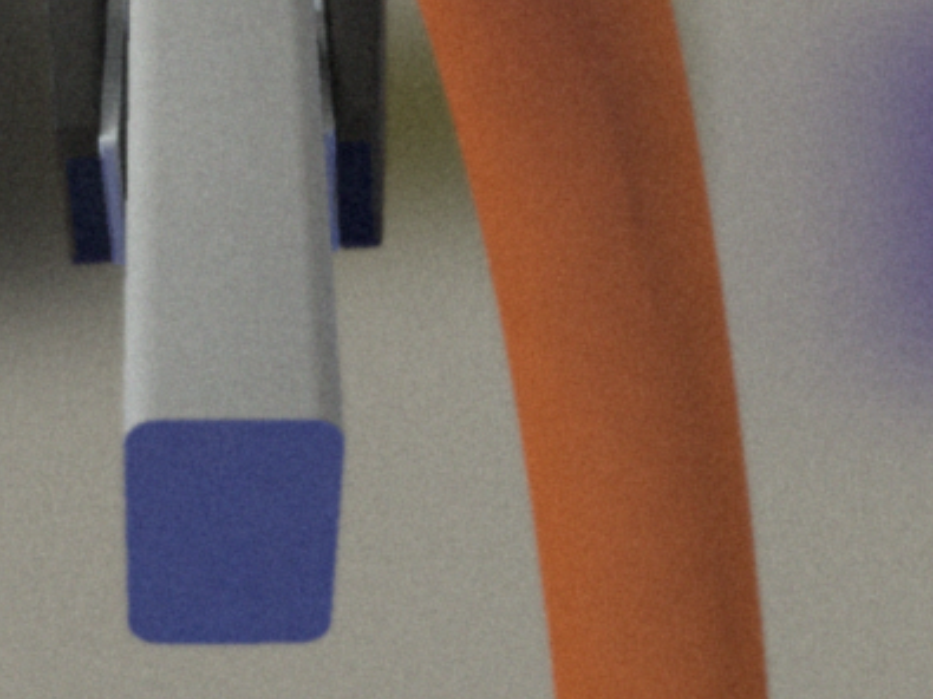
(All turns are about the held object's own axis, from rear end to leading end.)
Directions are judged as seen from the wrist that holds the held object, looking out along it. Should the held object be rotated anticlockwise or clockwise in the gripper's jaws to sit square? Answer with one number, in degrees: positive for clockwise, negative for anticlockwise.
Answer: 4

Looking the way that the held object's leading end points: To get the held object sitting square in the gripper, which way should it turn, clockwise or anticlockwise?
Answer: clockwise
